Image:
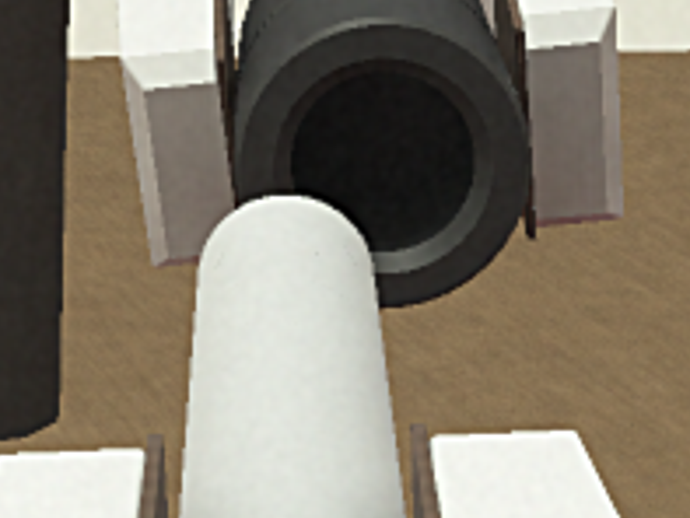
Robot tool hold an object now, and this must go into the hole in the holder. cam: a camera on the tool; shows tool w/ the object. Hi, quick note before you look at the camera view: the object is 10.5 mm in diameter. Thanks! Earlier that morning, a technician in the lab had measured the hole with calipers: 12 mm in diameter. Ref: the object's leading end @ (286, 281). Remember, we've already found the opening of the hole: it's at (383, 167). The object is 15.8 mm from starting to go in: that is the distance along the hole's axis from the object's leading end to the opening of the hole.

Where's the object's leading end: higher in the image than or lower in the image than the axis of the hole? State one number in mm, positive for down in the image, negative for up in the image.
2.8
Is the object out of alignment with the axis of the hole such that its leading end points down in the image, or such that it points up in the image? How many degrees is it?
0°
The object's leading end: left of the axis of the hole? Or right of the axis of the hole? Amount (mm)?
left, 6.4 mm
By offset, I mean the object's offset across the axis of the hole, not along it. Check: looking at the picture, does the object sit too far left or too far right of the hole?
Too far left
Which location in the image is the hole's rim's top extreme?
(383, 75)
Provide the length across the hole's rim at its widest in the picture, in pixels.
186 px
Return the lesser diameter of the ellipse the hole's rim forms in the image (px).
180 px
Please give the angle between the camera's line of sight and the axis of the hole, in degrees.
15°
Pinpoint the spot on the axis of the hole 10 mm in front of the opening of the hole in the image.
(390, 208)
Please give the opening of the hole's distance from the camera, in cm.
17.6 cm
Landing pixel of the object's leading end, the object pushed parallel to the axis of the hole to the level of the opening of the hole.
(284, 210)
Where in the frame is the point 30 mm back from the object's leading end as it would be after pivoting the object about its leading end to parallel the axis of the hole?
(290, 457)
